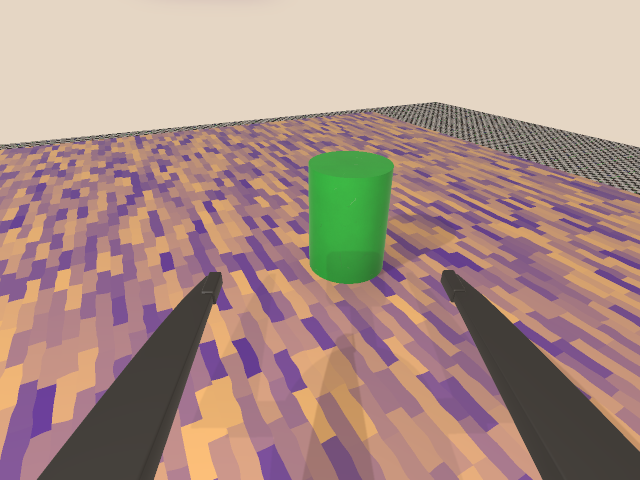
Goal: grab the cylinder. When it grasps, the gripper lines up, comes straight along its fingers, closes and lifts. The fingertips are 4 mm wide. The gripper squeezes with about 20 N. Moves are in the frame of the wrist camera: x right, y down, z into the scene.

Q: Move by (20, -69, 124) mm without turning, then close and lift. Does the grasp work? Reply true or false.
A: true

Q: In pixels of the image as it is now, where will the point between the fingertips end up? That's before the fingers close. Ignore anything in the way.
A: (351, 177)

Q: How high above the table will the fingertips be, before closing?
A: 81 mm

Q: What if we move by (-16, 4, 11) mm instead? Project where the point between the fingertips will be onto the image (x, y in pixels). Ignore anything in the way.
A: (299, 282)

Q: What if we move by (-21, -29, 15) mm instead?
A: (290, 218)
